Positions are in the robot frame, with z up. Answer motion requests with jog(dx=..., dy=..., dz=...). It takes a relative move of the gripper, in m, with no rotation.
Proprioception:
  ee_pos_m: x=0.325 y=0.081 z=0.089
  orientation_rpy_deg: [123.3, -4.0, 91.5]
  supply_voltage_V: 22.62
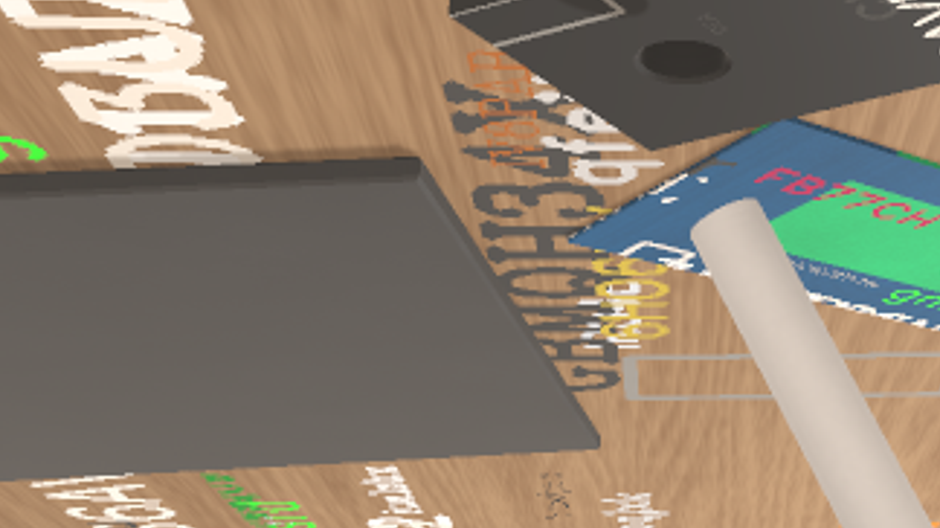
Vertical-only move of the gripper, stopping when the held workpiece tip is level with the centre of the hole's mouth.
jog(dx=0.000, dy=0.000, dz=-0.012)
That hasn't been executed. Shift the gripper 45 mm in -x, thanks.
jog(dx=-0.045, dy=0.000, dz=0.000)
